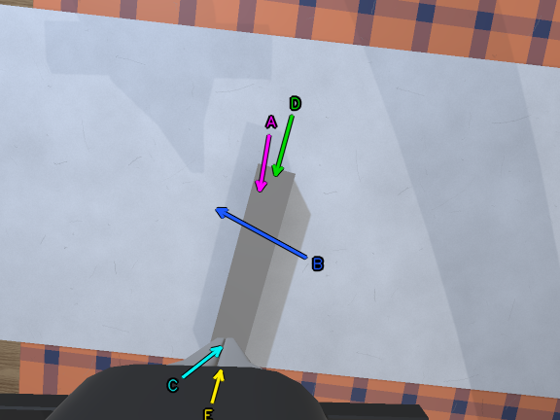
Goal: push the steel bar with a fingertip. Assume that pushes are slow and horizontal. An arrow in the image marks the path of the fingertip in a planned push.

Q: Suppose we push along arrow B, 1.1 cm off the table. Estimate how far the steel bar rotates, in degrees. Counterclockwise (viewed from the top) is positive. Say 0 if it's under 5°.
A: 35
